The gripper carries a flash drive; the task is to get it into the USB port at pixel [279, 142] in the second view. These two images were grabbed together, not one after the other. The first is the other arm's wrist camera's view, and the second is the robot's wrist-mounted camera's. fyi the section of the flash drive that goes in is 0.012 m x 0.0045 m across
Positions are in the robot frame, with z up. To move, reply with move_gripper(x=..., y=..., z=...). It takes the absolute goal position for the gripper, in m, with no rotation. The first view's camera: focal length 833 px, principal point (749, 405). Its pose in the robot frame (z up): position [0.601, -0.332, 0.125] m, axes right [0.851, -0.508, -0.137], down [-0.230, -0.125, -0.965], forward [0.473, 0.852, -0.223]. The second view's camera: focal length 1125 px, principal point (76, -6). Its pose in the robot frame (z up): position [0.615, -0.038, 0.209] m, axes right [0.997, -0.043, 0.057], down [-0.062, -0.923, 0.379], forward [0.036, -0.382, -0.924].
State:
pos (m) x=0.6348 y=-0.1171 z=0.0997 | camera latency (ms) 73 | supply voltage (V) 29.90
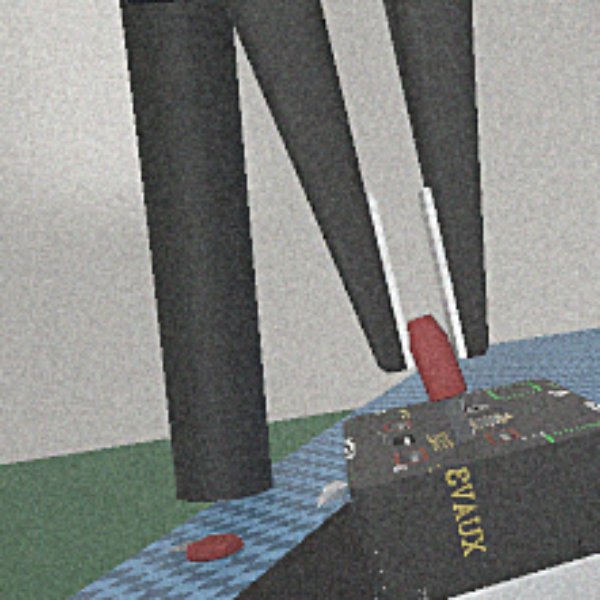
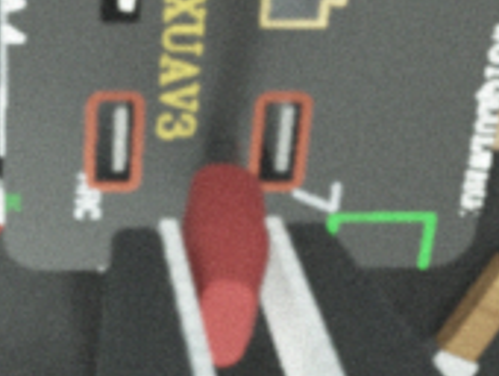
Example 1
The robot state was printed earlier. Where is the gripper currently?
x=0.6348 y=-0.1171 z=0.0997

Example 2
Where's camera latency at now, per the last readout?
73 ms

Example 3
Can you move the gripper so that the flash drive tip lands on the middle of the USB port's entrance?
move_gripper(x=0.6440, y=-0.1139, z=0.0973)

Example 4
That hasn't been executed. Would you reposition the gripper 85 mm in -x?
move_gripper(x=0.5498, y=-0.1171, z=0.0997)
